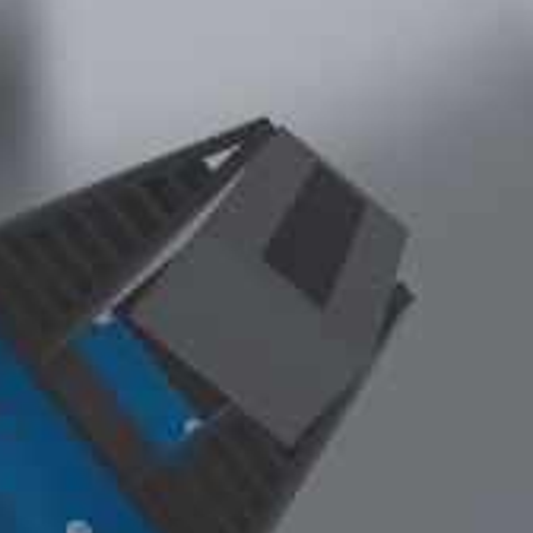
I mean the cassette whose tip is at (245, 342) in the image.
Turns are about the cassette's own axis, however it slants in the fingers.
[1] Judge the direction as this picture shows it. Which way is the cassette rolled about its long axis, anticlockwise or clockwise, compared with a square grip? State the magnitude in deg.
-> 9° anticlockwise
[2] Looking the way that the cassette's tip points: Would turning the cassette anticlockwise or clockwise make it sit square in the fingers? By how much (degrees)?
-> 9° anticlockwise
